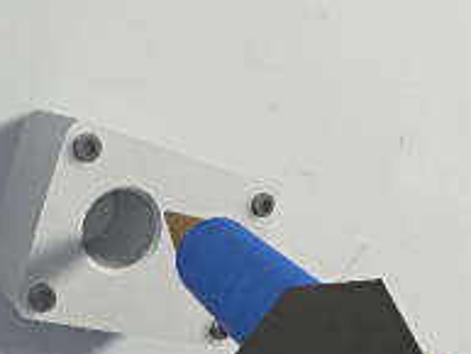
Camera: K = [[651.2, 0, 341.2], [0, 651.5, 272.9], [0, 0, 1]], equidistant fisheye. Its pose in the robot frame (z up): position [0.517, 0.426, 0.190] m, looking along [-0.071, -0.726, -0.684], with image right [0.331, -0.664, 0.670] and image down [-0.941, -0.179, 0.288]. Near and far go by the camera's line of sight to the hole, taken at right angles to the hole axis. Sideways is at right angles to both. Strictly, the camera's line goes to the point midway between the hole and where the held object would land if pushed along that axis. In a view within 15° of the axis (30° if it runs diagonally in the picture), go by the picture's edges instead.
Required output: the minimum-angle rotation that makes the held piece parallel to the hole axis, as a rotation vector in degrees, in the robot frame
[8, 6, 0]

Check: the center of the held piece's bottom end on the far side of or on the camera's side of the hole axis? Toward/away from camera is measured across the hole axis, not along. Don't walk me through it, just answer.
far side

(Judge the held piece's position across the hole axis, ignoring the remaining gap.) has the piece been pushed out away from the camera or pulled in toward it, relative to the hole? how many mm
pushed out away from the camera, 4 mm

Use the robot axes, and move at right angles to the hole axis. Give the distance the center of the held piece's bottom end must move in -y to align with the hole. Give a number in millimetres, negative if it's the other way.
-6

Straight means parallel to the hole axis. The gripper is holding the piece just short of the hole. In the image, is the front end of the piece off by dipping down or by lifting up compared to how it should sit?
up

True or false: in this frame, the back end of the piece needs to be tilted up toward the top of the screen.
True

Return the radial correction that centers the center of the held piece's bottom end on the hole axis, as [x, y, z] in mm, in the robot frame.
[-7.4, 6.0, 0.0]

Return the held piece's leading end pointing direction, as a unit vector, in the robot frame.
[0.10, -0.14, -0.98]

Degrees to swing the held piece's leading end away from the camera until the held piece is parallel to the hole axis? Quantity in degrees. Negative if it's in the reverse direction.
-7

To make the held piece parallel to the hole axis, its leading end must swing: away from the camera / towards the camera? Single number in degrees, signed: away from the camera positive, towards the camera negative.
-7
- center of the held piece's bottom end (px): [166, 213]
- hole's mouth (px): [121, 230]
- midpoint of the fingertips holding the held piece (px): [341, 349]
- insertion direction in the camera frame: [-0.67, -0.29, 0.68]
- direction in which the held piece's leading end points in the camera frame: [-0.53, -0.35, 0.77]
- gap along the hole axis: 8 mm
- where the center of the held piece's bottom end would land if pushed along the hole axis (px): [152, 206]
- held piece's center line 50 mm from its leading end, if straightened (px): [304, 278]
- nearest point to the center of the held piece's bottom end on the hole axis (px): [135, 238]
